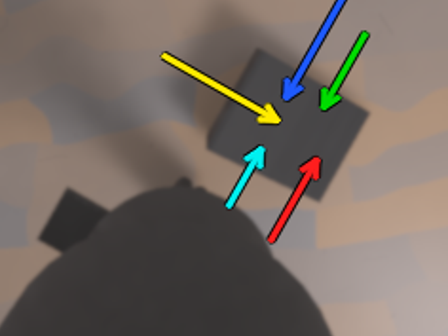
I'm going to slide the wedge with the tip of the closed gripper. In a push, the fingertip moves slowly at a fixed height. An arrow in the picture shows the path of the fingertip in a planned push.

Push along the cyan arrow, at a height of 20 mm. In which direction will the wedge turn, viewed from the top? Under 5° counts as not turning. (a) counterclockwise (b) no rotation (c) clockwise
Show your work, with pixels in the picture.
The push goes from [229, 205] to [260, 149].
In the picture, it goes mostly up.
The center of mass is at [274, 118].
The push's line passes through the center of mass.
Pushing up, through the center of mass, slides it with almost no turn.
Answer: b
